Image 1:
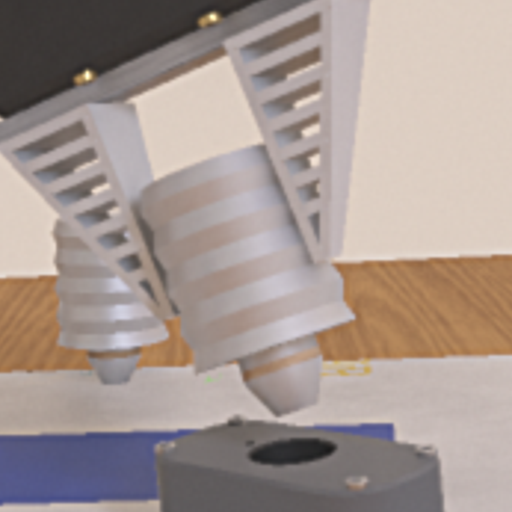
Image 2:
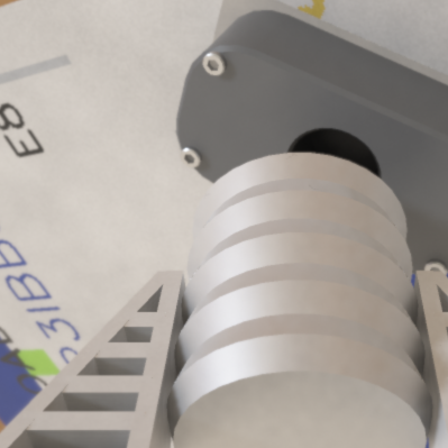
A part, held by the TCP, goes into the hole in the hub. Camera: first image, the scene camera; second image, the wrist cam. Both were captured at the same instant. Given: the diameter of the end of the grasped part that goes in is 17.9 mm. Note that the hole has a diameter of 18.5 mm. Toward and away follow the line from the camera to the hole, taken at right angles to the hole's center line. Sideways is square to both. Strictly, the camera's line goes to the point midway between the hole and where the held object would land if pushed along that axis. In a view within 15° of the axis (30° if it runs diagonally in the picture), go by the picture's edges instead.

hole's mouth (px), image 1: [291, 451]
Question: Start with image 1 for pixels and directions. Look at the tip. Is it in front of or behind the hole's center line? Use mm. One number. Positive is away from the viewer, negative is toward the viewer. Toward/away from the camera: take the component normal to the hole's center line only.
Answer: -4
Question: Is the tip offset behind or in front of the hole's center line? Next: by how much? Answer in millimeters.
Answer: 4 mm in front
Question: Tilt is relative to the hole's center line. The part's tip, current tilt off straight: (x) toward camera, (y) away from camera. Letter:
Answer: x
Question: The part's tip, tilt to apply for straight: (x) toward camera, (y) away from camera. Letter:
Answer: y
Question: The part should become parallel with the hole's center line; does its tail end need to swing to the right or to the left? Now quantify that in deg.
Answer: 13° right
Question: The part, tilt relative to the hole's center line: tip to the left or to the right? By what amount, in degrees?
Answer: 13° right
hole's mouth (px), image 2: [332, 172]
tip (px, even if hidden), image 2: [299, 183]
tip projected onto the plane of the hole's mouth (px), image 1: [301, 456]
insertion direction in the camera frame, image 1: [0.09, 0.99, 0.11]
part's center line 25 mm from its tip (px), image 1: [259, 300]
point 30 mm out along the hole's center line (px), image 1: [279, 317]
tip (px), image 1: [297, 410]
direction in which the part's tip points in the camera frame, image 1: [0.32, 0.94, -0.13]
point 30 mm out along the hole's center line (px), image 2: [283, 263]
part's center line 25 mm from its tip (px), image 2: [299, 281]
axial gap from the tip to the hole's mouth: 10 mm
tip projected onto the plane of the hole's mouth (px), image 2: [315, 156]
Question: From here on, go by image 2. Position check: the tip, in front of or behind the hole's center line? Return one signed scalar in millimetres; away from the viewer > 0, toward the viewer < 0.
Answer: -1
